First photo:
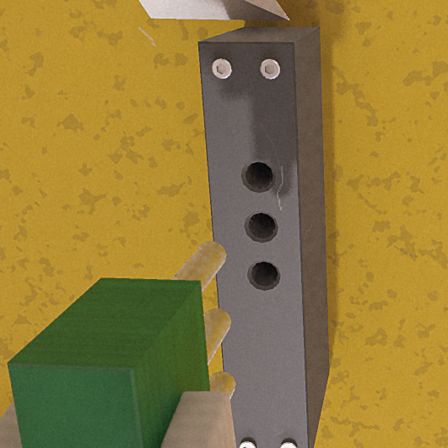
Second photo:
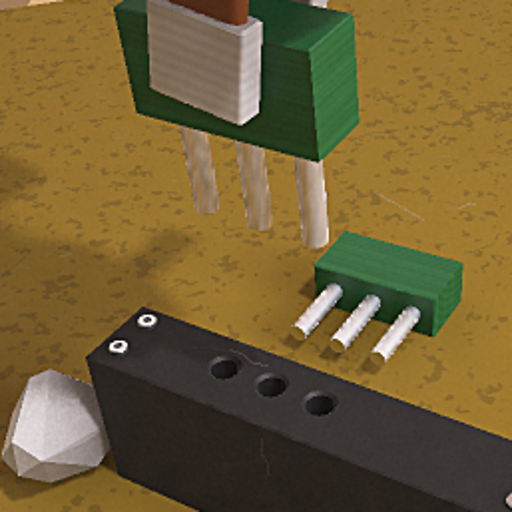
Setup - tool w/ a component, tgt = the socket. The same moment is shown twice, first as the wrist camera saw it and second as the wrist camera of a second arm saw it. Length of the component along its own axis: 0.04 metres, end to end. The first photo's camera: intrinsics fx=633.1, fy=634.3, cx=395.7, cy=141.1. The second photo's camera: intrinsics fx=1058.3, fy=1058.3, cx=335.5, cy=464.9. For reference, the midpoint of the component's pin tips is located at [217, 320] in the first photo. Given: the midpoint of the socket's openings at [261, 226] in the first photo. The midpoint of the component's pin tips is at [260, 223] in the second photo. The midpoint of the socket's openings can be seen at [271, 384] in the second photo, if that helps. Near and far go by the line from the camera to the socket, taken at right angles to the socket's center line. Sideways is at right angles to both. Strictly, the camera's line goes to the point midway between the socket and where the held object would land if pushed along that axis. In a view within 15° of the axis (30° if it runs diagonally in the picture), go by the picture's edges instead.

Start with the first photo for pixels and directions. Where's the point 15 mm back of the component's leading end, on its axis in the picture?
[182, 375]

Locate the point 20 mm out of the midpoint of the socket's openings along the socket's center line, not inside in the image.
[237, 266]

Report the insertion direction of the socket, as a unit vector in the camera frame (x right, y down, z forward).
[0.02, -0.26, 0.97]

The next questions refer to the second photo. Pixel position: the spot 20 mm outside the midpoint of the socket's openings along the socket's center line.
[262, 308]

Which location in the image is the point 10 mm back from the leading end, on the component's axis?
[253, 176]

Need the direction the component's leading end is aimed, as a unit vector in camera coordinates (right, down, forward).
[0.06, 0.67, 0.74]

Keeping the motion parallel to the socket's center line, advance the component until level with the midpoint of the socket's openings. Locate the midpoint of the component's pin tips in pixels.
[278, 381]

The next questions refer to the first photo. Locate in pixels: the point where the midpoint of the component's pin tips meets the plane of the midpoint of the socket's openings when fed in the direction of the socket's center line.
[268, 229]

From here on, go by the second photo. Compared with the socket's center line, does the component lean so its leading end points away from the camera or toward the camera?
away

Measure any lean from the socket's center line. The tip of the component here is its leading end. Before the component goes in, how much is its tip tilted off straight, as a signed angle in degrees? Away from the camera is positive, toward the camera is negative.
+2°

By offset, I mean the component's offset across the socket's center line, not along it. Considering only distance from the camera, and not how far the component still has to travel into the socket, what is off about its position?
It is too far from the camera

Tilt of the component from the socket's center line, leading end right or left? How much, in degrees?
1° right
